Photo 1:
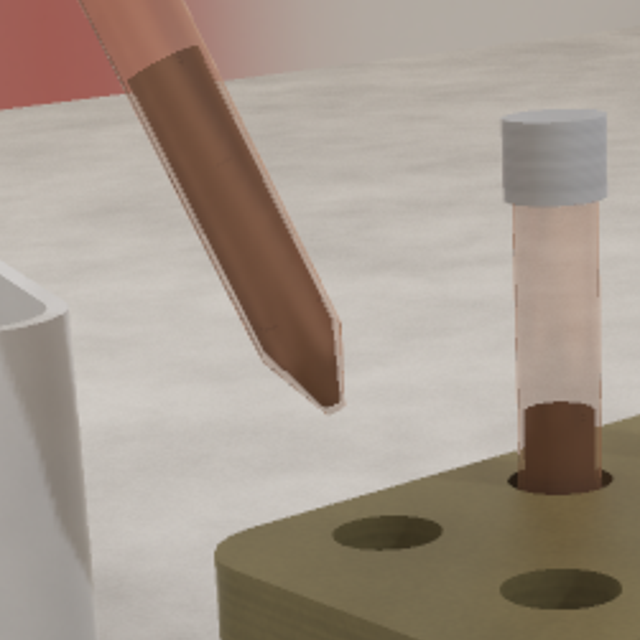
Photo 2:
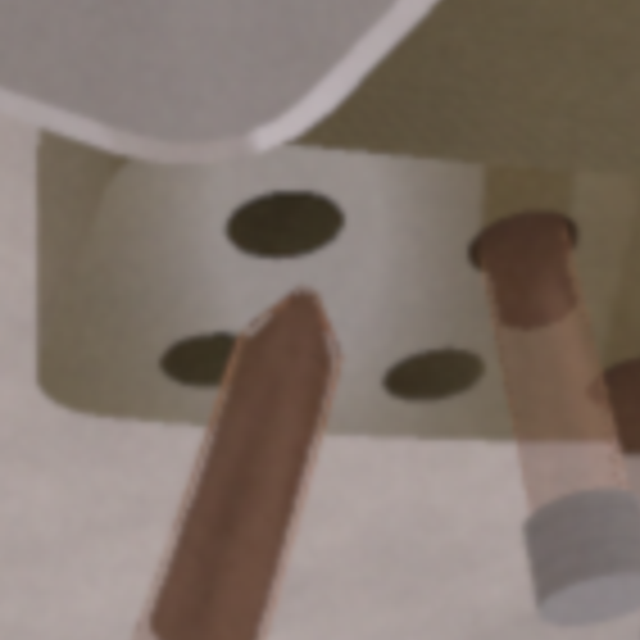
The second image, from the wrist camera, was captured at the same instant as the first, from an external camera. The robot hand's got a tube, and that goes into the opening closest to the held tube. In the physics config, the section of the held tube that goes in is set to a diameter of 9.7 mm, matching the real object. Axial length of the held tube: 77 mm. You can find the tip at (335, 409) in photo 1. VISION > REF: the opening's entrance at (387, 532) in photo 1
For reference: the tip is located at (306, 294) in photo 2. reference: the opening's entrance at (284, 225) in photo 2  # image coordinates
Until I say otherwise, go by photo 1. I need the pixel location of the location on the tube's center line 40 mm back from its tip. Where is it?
(173, 84)
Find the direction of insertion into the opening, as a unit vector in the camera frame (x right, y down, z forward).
[0.06, 0.95, 0.30]
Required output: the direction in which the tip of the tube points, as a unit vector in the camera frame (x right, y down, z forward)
[0.44, 0.84, 0.33]
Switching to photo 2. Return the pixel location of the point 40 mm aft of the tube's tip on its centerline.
(209, 609)
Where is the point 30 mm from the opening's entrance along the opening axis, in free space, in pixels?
(313, 480)
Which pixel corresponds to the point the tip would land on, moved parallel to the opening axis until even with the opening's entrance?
(293, 185)
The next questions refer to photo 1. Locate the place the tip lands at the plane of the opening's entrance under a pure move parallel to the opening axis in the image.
(340, 522)
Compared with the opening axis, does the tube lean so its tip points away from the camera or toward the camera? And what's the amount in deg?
Away, 4.8 degrees
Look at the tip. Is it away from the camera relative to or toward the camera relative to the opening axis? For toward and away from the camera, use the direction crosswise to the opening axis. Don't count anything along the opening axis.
Away
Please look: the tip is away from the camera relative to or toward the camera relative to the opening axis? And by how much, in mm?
Away, 4.4 mm
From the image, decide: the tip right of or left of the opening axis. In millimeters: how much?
Left, 5.1 mm
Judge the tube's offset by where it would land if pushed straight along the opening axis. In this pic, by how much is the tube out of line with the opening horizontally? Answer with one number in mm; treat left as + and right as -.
+5.1 mm
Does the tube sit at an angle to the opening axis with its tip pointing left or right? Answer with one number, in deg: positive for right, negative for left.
+22.2
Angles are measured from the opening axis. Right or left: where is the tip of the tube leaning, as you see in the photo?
right
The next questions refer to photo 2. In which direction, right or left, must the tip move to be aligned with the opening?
Left
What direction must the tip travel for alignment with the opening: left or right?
Left
